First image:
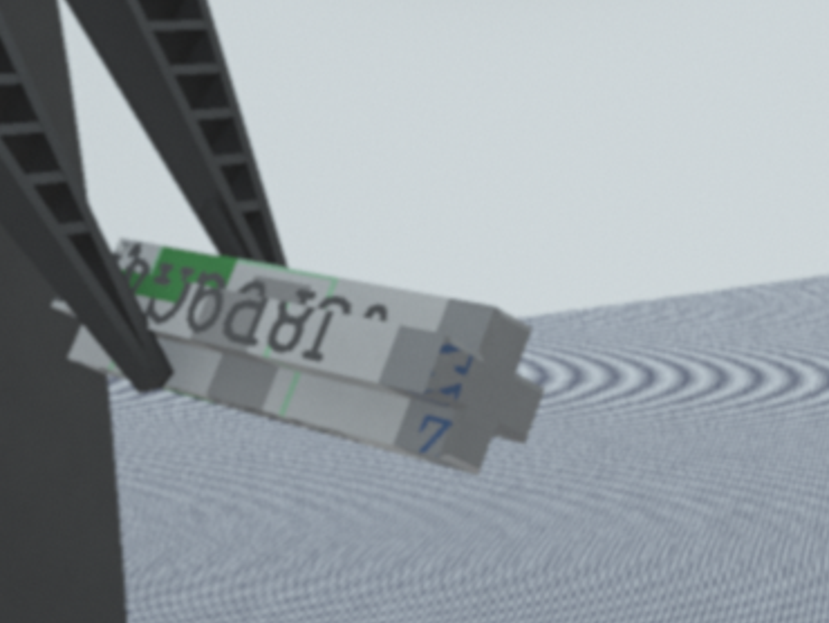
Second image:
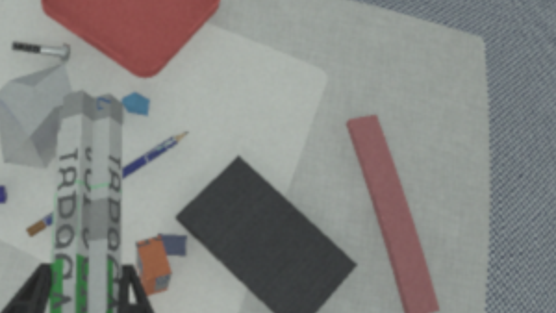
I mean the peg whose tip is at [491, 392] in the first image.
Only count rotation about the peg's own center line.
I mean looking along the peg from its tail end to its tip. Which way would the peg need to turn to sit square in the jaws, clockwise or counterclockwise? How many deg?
clockwise, 29.9°
